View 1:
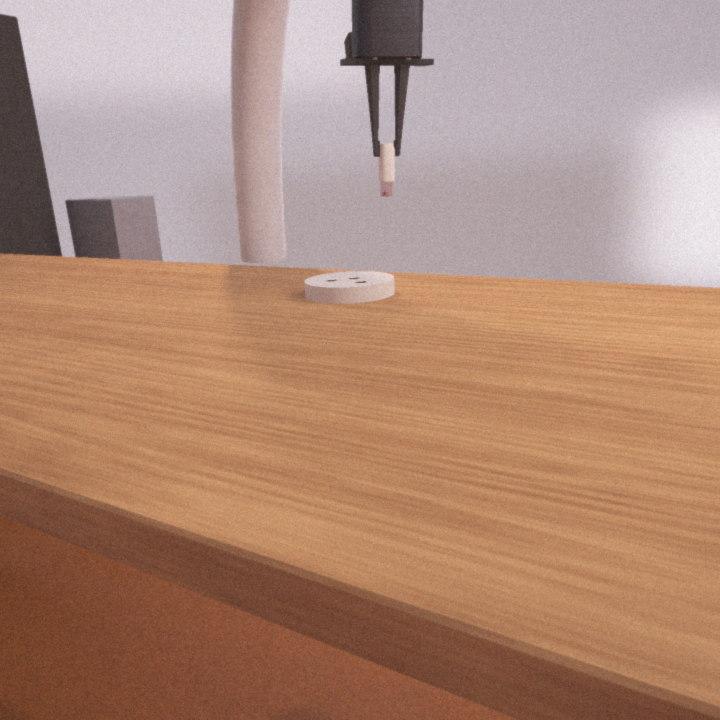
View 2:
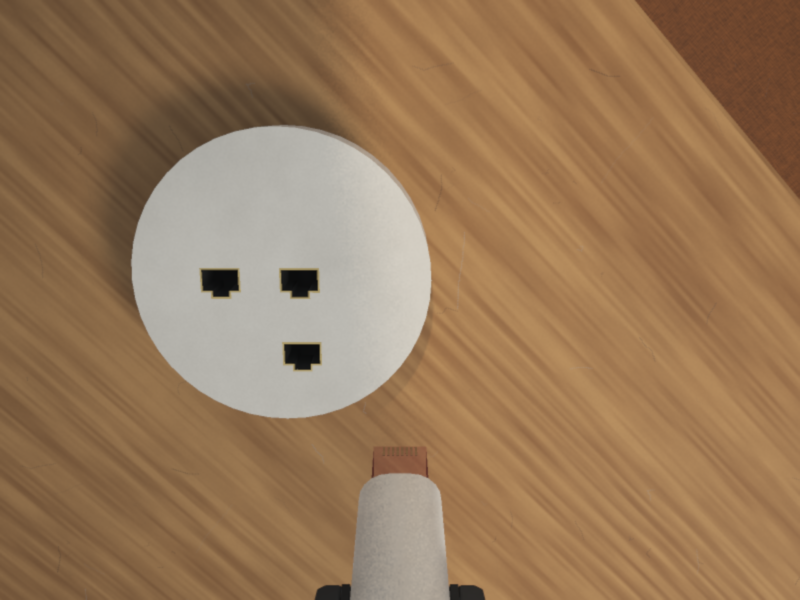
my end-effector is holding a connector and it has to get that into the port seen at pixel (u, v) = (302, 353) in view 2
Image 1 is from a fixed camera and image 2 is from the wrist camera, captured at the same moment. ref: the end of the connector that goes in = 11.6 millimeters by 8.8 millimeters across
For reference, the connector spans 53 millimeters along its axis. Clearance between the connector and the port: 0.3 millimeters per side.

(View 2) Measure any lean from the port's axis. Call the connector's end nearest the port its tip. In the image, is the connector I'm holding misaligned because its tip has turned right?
No
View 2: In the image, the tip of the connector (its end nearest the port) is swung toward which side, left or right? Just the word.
left
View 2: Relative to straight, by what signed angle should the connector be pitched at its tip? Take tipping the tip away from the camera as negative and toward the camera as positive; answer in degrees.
-5.2°
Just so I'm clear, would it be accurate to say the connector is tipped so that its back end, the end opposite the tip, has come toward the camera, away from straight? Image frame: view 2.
No
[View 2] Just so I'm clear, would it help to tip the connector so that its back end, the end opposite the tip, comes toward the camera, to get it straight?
Yes
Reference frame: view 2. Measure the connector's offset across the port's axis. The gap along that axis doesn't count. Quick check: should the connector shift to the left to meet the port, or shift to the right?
It should shift to the left.
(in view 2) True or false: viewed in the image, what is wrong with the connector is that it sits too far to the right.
True
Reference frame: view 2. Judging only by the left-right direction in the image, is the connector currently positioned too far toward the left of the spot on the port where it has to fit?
No
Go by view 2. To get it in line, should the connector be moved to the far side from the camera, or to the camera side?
To the far side from the camera, 14.4 mm.
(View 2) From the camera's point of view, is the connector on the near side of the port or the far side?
The near side.
